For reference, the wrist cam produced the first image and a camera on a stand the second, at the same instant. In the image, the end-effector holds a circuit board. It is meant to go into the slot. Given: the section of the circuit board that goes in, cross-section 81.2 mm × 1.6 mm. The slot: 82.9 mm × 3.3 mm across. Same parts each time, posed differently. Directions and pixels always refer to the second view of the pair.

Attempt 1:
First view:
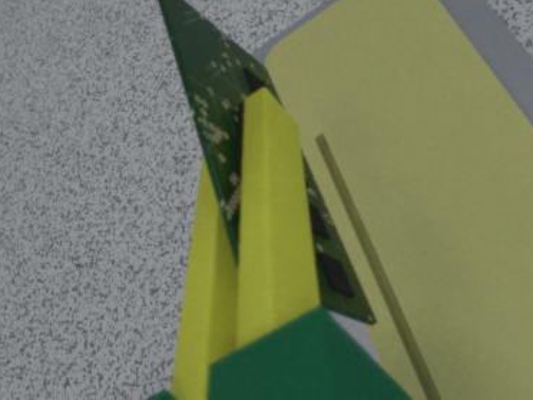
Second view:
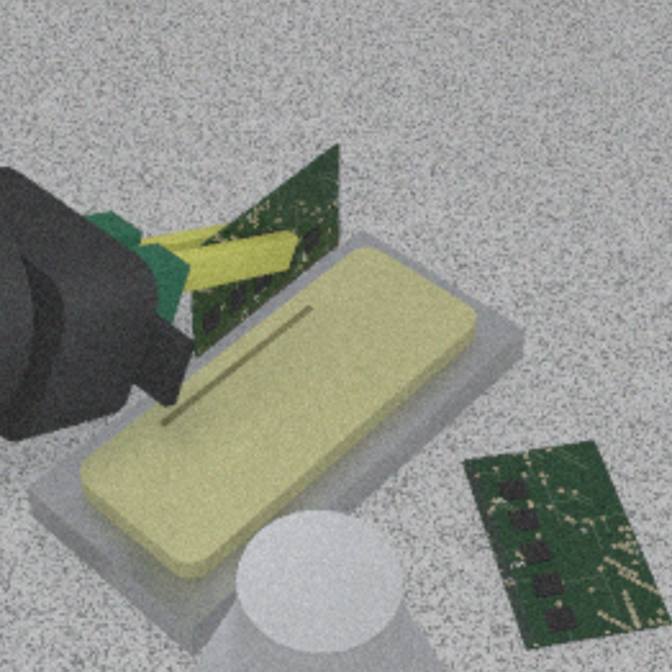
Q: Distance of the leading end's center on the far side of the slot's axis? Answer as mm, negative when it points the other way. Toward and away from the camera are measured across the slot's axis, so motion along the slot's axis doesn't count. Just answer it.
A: 12
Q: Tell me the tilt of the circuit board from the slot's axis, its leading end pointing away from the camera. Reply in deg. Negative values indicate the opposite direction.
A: 0
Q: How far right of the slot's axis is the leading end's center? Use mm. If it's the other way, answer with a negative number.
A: 12
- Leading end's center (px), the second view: [269, 298]
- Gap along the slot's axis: 22 mm

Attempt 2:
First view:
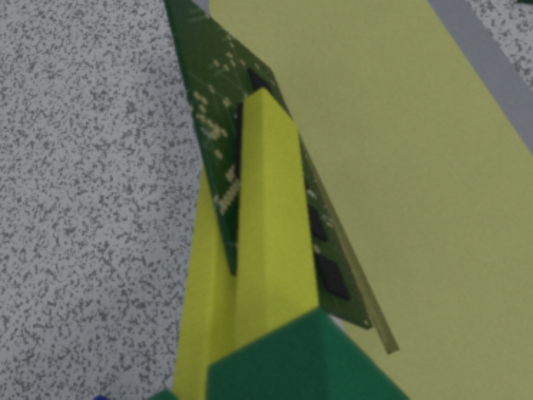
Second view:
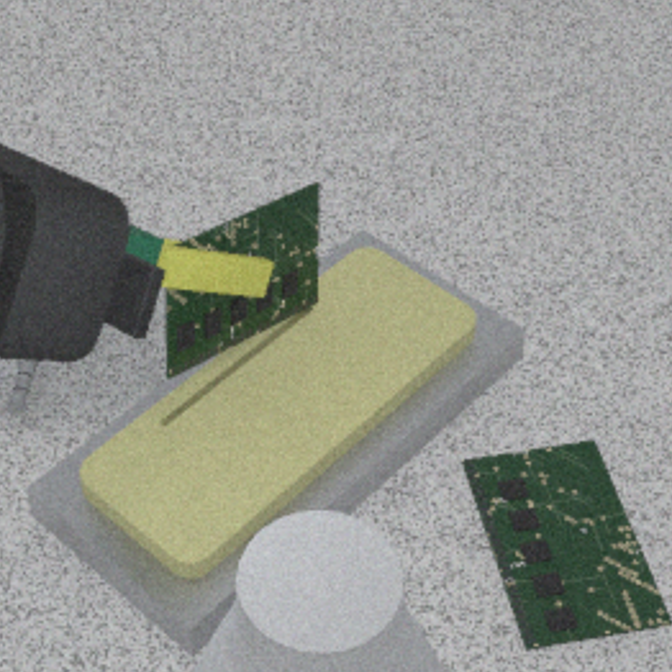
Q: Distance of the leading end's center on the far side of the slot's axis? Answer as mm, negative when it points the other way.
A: 2
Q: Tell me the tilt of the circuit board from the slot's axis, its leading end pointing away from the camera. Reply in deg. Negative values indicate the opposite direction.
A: -17
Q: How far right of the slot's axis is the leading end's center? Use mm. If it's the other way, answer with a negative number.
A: 3
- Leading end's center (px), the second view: [245, 339]
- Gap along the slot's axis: 12 mm
